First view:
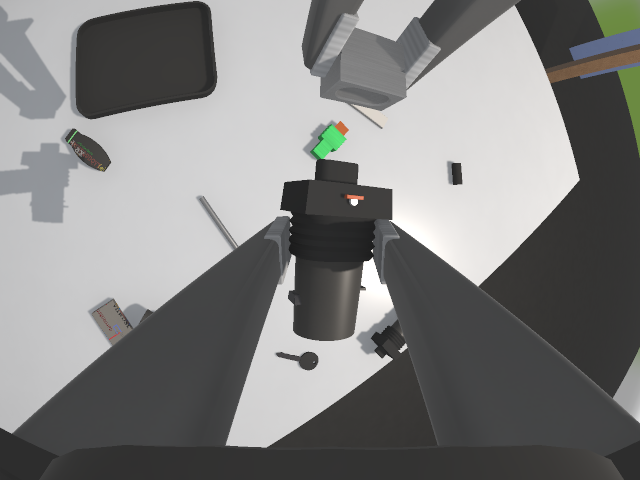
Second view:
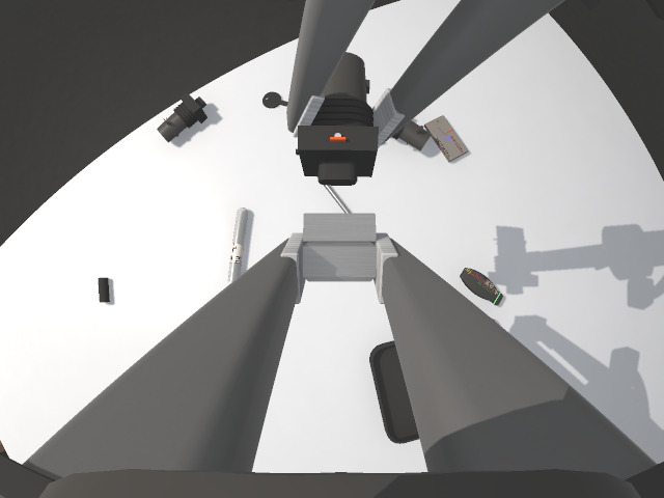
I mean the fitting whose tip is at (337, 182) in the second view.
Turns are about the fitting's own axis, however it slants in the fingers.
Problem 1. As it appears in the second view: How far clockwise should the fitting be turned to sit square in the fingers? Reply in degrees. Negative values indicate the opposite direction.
24.7
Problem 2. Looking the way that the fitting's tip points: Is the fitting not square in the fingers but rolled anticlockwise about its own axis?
no
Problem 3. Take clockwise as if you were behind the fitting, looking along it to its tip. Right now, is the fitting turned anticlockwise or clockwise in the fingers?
clockwise
